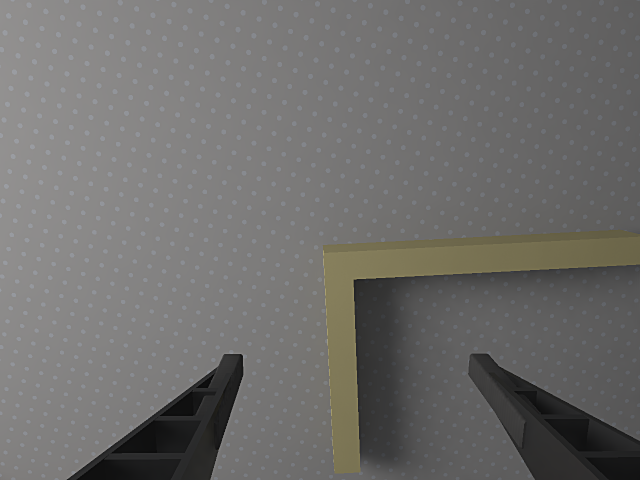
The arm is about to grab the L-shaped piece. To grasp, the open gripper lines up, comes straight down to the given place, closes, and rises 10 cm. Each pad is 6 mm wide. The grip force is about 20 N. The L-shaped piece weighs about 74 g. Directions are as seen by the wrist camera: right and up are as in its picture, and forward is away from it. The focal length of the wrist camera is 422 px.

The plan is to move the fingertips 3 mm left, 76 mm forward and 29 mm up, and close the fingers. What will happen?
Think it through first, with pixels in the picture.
Open fingertips: (263, 267) and (412, 268)
Their height above the table: 10 mm
Way in: a finger hits the L-shaped piece at (417, 275).
Answer: A finger hits the L-shaped piece on the way in.

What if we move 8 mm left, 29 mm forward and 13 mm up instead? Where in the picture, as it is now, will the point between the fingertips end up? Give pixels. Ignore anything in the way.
(330, 312)

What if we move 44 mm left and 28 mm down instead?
(232, 444)

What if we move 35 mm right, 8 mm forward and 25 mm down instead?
(448, 425)

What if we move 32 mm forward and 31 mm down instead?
(349, 415)
